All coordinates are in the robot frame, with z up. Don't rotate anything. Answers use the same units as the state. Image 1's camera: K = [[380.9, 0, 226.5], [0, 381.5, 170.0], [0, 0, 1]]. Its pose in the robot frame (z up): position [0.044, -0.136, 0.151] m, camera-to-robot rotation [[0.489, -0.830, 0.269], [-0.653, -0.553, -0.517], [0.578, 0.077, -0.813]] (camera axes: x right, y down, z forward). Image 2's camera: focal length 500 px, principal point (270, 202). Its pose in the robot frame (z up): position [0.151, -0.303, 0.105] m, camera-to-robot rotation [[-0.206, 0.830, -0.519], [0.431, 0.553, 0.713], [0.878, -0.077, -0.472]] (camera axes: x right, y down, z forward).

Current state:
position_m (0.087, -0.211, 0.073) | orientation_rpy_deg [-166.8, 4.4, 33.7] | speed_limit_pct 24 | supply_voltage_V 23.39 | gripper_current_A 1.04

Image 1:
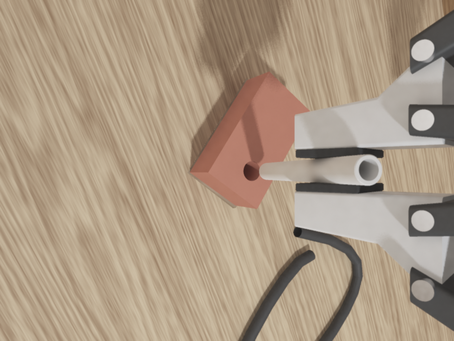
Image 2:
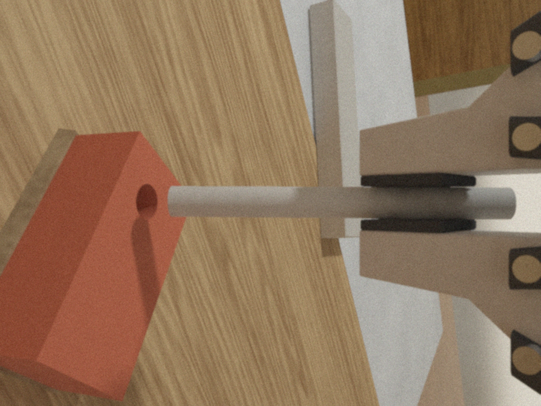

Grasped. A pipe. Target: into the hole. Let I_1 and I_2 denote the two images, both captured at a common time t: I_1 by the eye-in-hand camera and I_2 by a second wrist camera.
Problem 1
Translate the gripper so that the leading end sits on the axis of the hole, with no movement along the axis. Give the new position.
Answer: (0.086, -0.209, 0.073)
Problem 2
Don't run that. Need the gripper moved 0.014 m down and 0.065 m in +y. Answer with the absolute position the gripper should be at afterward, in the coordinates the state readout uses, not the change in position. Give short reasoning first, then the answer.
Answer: Now at (0.087, -0.211, 0.073)
Move by (0.000, 0.065, -0.014)
x: 0.087 + 0.000 = 0.087
y: -0.211 + 0.065 = -0.146
z: 0.073 - 0.014 = 0.059
Answer: (0.087, -0.146, 0.059)
